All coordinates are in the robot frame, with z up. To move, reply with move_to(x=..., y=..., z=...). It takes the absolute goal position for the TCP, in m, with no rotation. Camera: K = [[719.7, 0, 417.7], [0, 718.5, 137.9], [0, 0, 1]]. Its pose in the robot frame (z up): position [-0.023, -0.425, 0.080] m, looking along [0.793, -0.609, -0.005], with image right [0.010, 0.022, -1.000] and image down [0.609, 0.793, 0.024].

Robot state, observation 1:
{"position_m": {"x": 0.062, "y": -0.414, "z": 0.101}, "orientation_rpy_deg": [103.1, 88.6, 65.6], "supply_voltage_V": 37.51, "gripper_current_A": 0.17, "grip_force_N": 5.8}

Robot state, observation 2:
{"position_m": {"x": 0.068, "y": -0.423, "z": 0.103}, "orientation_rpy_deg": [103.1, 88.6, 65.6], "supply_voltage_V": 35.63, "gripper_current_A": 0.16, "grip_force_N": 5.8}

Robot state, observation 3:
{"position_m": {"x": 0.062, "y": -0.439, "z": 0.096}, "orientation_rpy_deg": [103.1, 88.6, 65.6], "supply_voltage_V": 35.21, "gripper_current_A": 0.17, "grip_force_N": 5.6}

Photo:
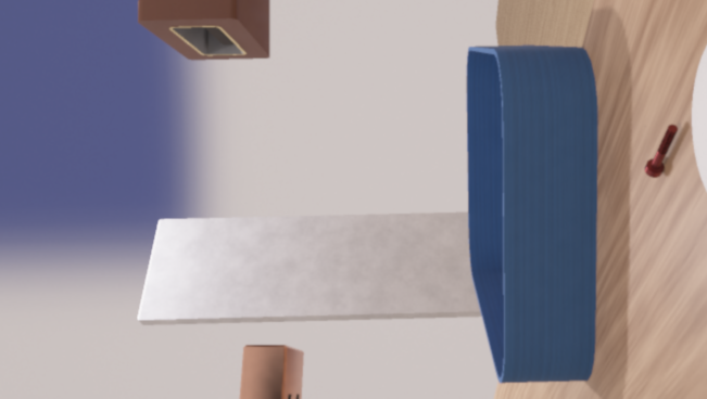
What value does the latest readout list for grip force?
5.6 N

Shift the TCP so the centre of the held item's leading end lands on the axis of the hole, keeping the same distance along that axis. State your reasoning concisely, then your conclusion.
Now at {"x": 0.062, "y": -0.439, "z": 0.096}
Move by {"x": 0.001, "y": -0.001, "z": 0.008}
x: 0.062 + 0.001 = 0.063
y: -0.439 - 0.001 = -0.440
z: 0.096 + 0.008 = 0.104
Final answer: move_to(x=0.063, y=-0.440, z=0.104)

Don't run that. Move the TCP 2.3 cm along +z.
move_to(x=0.062, y=-0.439, z=0.119)

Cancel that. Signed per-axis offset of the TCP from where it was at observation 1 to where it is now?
{"x": 0.000, "y": -0.025, "z": -0.005}
